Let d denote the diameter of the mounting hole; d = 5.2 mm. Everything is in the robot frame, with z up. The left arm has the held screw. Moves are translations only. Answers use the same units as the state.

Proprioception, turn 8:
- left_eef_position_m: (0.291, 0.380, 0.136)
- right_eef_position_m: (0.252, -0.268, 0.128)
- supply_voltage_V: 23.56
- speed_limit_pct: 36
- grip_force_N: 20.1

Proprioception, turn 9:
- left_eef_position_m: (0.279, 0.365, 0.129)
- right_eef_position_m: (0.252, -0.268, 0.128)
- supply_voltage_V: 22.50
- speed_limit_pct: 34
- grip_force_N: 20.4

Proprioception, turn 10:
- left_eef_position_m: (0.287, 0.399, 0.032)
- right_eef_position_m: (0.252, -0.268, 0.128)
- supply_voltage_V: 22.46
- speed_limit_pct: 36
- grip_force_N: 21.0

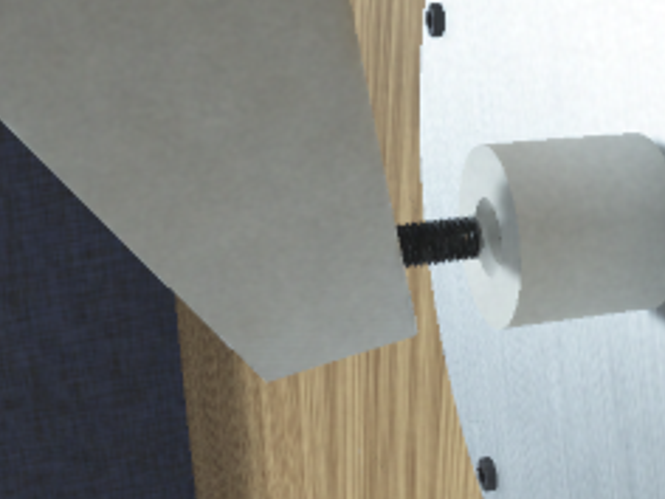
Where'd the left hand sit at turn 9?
(0.279, 0.365, 0.129)
